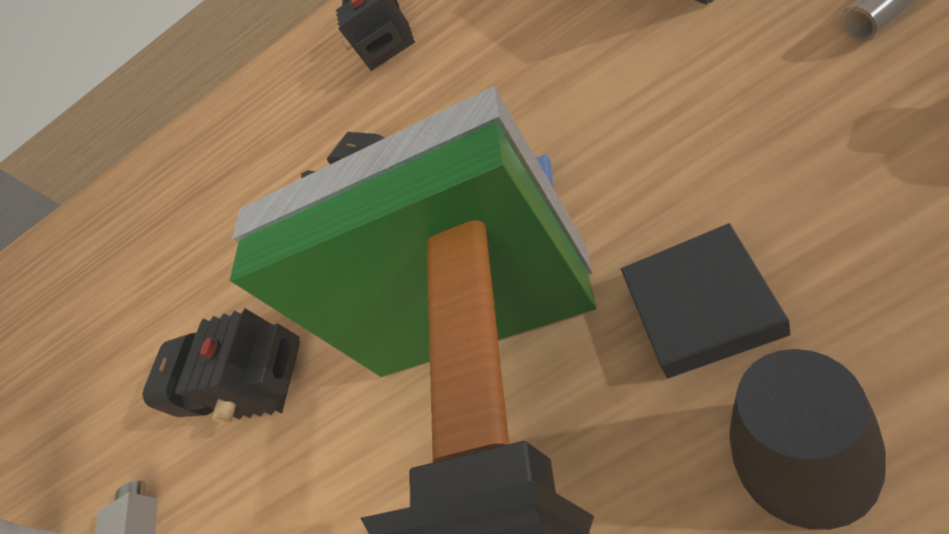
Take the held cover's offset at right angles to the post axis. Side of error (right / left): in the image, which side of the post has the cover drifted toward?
Right

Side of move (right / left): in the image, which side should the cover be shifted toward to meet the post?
Left

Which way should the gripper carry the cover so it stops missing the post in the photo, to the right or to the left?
It should carry it to the left.

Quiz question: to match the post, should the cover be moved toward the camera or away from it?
Away from it

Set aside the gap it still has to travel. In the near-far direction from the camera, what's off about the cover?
It's too near the camera.
